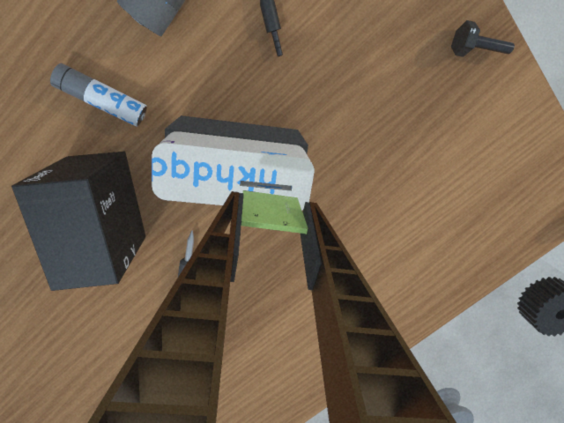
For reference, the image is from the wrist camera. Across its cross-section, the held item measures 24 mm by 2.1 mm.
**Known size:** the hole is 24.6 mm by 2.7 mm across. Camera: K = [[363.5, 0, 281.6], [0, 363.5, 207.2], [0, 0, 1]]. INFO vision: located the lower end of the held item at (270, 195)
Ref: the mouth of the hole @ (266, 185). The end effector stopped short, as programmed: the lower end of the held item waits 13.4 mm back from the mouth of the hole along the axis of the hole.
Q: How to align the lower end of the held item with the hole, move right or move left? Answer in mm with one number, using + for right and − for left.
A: -1.2
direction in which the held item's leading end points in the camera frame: [-0.08, -0.38, 0.92]
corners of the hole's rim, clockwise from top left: (240, 180), (292, 185), (291, 191), (239, 185)
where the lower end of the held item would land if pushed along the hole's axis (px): (268, 186)
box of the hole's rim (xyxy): [239, 180, 292, 191]
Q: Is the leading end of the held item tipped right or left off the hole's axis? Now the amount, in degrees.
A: 0°
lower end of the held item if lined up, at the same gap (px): (267, 195)
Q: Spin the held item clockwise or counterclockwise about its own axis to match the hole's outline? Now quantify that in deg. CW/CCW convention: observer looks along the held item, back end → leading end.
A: 2° counterclockwise
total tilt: 0°
